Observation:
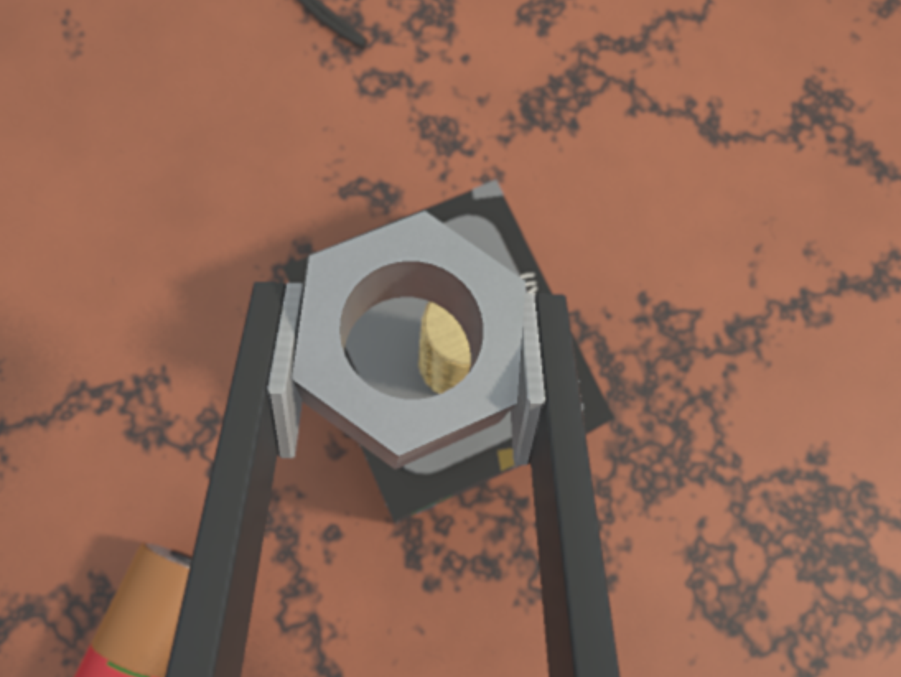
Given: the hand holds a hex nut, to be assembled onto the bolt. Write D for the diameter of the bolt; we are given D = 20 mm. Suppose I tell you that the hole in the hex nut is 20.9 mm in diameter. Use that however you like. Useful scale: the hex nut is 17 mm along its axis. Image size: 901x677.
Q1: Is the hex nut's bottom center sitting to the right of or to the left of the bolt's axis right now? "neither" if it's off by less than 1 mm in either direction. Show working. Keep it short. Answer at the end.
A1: Bottom at (407, 357), bolt at (467, 322)
Gap along the axis ≈ 41.9 mm
Pushed straight on, it lands at (406, 400)
Its miss has a component of 61.0 px to the left
Scale that way ≈ 4.6 px/mm
Offset = 61.0 / 4.6 = 13.3 mm
=> left

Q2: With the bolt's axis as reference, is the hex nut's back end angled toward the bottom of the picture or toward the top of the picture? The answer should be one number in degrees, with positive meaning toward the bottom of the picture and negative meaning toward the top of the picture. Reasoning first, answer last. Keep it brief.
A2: Bottom at (407, 357)
10 mm back along its center line: (410, 341)
If it were straight, that would be at (407, 343)
The difference has a component of 1.7 px toward the top of the picture
At about 6.36 px/mm, that's 1.7 / 6.36 = 0.3 mm
Its back end leans asin(0.3 / 10) = 2° that way, so its bottom points toward the bottom of the picture
=> -2

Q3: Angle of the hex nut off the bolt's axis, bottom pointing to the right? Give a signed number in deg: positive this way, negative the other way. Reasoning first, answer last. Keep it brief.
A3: Bottom at (407, 357)
10 mm back along its center line: (410, 341)
If it were straight, that would be at (407, 343)
The difference has a component of 2.2 px to the right
At about 6.56 px/mm, that's 2.2 / 6.56 = 0.3 mm
Its back end leans asin(0.3 / 10) = 2° that way, so its bottom points to the left
=> -2

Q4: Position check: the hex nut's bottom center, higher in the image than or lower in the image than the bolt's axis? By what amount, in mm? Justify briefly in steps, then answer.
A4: Bottom at (407, 357), bolt at (467, 322)
Gap along the axis ≈ 41.9 mm
Pushed straight on, it lands at (406, 400)
Its miss has a component of 79.3 px toward the bottom of the picture
Scale that way ≈ 4.49 px/mm
Offset = 79.3 / 4.49 = 17.7 mm
=> lower, 17.7 mm
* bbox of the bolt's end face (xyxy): [426, 282, 508, 362]
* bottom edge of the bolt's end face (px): (467, 362)
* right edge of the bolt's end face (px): (508, 322)
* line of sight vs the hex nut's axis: 14°
